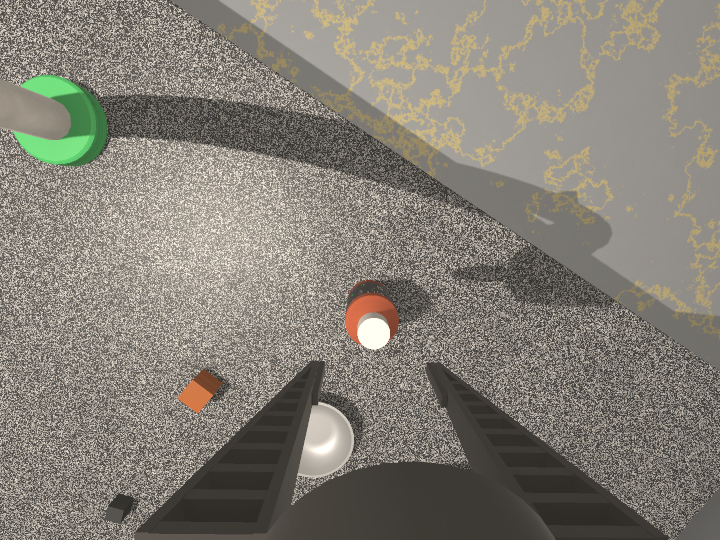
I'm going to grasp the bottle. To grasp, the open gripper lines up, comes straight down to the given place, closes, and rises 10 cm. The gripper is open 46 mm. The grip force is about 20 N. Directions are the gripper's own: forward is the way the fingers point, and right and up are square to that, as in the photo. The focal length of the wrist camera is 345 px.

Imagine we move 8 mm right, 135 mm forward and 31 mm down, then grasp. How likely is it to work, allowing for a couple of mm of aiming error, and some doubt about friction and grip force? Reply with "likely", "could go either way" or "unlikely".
could go either way
